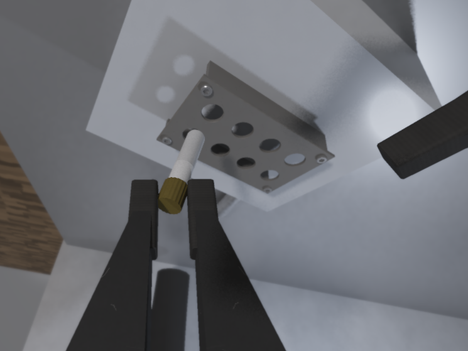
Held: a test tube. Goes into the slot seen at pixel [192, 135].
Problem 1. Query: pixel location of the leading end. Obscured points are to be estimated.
(196, 136)

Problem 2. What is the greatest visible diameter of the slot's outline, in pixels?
20 px

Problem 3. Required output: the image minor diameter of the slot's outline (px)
14 px

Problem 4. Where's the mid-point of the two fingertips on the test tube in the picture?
(172, 187)

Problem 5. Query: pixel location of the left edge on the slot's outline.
(182, 134)

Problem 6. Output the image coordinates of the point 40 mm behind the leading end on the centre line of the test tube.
(170, 200)

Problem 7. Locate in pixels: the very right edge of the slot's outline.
(201, 137)

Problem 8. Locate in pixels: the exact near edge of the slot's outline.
(193, 128)

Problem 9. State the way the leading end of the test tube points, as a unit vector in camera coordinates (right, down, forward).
[0.31, -0.79, 0.52]

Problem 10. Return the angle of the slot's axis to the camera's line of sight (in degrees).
46°

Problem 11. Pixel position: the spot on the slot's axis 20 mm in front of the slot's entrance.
(188, 160)

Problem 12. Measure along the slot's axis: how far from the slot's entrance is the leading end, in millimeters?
30.8 mm

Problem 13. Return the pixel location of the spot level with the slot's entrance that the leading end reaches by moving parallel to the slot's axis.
(202, 94)

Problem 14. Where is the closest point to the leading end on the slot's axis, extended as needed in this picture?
(186, 174)

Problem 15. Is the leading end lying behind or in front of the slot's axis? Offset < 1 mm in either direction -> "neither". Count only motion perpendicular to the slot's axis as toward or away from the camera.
in front

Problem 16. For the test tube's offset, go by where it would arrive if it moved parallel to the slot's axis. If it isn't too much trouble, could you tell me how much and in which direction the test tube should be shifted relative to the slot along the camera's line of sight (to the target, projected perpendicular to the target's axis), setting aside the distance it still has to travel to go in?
32.1 mm away from the camera

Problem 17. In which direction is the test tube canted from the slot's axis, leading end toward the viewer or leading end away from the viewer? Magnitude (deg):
away, 4°

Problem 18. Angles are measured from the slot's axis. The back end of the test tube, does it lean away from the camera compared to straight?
No

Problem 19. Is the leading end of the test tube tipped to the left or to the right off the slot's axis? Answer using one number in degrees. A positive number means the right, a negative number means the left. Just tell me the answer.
10

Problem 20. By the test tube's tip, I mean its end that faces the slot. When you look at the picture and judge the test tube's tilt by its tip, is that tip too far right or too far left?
The tip is too far right.

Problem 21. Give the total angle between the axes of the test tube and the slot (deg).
11°
